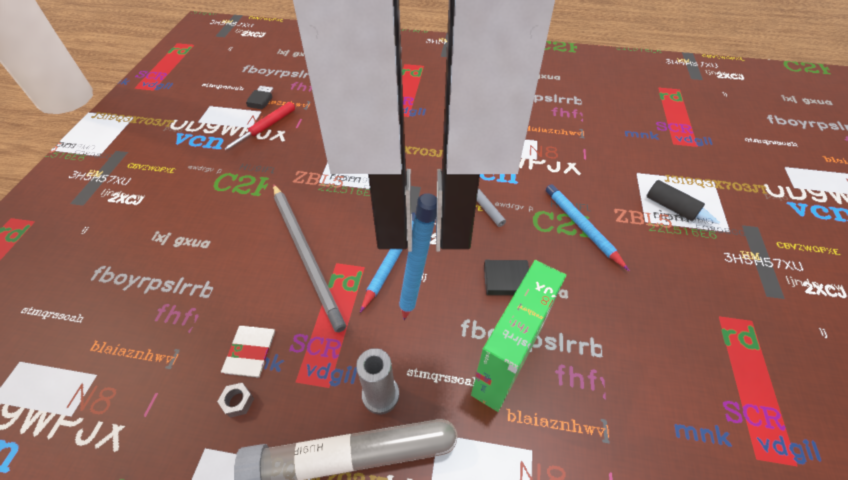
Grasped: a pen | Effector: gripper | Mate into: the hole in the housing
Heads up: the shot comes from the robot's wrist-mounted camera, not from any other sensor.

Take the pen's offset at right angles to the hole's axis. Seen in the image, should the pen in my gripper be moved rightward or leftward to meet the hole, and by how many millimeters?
Leftward, 19 mm
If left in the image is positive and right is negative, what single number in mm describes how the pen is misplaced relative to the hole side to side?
-19 mm
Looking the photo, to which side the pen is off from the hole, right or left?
Right
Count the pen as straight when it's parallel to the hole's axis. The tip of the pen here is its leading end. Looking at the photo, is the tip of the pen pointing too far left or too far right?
It's pointing too far left.
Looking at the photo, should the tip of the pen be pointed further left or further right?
It should be pointed further right.
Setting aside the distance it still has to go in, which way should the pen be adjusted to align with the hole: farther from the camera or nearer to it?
Nearer
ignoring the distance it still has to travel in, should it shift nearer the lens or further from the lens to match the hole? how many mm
nearer the lens, 17 mm
